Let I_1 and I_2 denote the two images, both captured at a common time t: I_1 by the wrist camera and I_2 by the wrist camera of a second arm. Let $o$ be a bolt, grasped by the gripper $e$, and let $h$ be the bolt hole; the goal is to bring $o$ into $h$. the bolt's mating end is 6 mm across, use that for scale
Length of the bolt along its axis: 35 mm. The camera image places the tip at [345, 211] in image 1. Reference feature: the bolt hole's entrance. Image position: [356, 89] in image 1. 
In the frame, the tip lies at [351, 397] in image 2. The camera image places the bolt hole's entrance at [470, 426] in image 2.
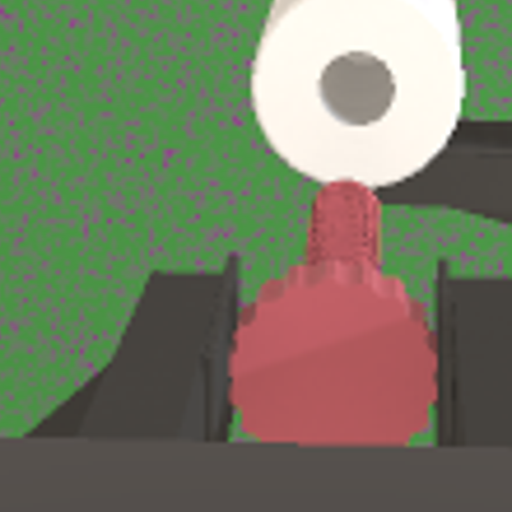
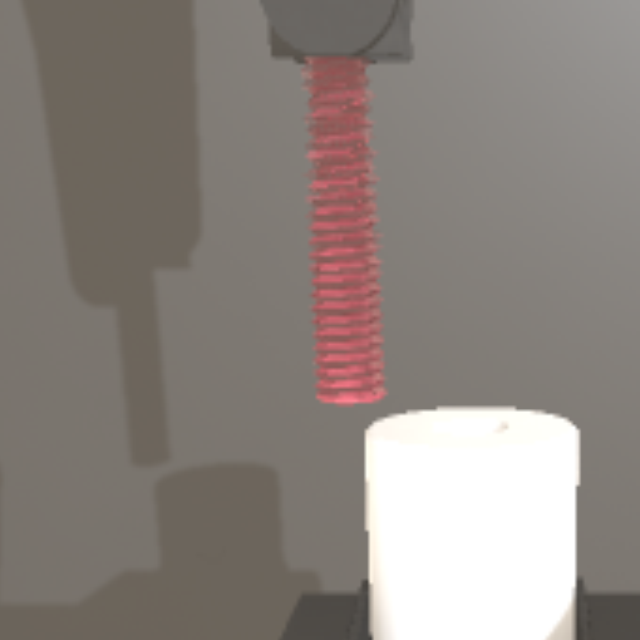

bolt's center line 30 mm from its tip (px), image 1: [335, 350]
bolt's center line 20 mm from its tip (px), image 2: [340, 140]

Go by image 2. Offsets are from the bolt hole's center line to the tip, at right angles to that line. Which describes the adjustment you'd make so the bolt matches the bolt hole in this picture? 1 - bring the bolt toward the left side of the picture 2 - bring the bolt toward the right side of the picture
2
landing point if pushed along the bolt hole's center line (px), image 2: [352, 426]
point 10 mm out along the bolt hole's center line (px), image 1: [353, 121]

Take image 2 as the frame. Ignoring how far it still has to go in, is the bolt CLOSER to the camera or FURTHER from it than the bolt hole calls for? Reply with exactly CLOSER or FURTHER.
FURTHER

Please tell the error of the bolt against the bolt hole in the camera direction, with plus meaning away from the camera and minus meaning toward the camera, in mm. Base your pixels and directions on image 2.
+1.2 mm
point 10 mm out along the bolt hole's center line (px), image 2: [469, 303]
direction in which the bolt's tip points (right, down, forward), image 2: [0.02, 0.93, 0.37]
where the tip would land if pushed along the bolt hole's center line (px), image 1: [346, 202]
